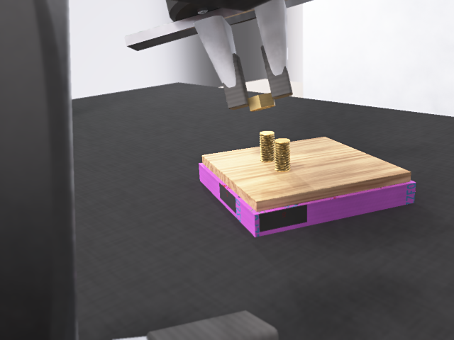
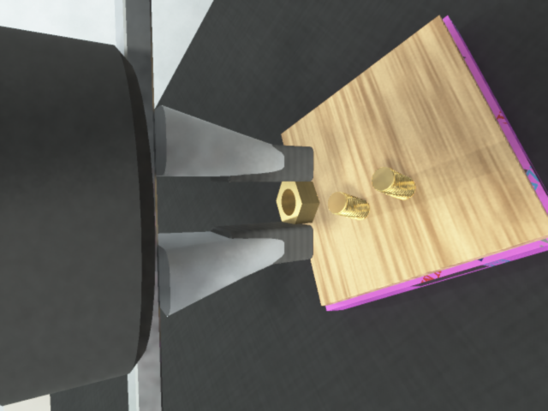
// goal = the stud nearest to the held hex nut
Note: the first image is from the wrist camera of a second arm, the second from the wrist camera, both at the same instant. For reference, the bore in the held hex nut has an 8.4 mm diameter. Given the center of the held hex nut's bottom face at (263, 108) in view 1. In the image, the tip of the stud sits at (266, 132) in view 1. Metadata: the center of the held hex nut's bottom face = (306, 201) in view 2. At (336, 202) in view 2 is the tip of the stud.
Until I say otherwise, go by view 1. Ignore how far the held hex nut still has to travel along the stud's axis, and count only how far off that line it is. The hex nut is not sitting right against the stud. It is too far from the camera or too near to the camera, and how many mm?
Too far from the camera, by 2.9 mm.
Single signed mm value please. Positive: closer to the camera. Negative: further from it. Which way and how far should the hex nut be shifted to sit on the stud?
2.9
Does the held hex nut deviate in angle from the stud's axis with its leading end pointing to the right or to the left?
right
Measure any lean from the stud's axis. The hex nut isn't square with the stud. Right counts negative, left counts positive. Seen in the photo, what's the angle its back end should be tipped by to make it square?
-11°
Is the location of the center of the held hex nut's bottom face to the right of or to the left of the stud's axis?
left
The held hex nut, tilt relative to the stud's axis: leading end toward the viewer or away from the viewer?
toward
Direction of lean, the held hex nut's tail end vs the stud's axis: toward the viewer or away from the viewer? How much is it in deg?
away, 15 degrees
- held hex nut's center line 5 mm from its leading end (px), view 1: (260, 99)
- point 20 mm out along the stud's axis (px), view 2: (297, 191)
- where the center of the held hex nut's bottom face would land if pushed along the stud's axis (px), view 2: (329, 207)
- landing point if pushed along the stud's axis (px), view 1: (263, 131)
